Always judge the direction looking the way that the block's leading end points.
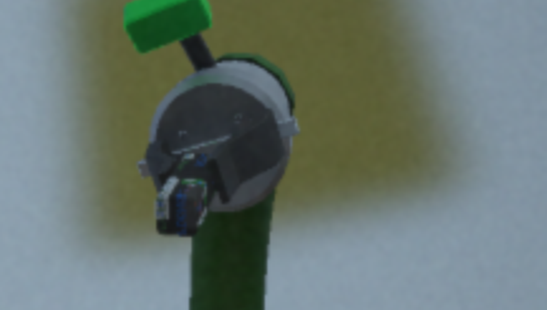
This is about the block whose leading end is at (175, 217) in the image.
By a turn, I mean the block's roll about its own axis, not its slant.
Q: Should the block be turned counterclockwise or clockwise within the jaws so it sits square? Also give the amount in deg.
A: clockwise, 18°
